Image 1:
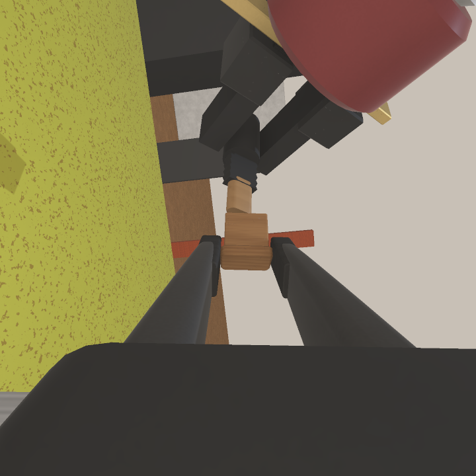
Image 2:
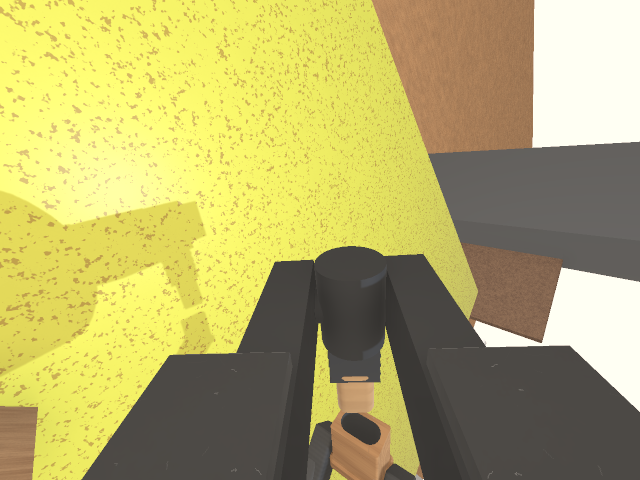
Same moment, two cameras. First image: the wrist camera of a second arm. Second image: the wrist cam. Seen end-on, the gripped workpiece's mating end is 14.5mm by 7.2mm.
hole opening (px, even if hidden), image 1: [245, 221]
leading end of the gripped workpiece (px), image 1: [238, 213]
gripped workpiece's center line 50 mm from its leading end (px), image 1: [241, 144]
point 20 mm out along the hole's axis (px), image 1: [245, 190]
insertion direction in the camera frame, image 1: [-0.01, 0.85, -0.53]
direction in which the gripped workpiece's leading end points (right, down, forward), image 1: [-0.04, 0.88, -0.48]
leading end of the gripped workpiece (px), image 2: [355, 404]
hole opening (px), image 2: [360, 426]
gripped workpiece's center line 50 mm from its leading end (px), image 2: [351, 305]
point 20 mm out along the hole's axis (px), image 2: [359, 390]
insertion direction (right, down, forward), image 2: [0.07, 0.94, 0.35]
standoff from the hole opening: 6.9 mm
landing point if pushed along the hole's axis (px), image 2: [356, 416]
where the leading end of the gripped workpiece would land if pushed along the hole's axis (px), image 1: [238, 224]
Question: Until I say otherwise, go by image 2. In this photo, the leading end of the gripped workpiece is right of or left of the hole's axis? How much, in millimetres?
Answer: left, 1.5 mm
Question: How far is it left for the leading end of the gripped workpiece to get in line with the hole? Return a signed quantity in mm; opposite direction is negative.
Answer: -1.5
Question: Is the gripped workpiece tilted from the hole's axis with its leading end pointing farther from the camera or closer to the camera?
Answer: farther
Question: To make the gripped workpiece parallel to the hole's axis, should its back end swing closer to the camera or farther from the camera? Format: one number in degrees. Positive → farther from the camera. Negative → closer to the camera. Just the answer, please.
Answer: +4
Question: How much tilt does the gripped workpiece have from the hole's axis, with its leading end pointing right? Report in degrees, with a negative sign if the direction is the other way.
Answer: 0
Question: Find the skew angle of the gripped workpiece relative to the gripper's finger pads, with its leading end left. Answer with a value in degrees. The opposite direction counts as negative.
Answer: 0
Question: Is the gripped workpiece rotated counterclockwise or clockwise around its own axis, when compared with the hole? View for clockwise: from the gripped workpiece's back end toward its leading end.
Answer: counterclockwise
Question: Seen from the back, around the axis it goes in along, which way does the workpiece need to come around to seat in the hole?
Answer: Clockwise
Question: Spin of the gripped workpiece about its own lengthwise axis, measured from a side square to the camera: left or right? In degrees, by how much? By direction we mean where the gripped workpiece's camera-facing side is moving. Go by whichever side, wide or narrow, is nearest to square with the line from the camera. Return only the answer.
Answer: right, 2 deg
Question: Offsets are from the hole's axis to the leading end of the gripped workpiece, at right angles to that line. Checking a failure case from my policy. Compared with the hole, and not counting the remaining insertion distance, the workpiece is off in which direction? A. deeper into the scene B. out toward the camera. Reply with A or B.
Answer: A
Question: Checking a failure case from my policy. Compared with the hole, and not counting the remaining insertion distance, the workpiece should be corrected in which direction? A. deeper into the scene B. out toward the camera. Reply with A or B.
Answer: B
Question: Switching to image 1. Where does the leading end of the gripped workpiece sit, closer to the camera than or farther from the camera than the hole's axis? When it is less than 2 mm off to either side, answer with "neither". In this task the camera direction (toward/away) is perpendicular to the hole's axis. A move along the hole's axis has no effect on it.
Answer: farther
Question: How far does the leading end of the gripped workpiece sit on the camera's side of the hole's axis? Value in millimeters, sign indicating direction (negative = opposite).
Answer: -2.9
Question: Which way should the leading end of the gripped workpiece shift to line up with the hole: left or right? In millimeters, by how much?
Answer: right, 3.6 mm
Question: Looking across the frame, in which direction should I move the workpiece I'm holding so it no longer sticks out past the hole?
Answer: To the right.
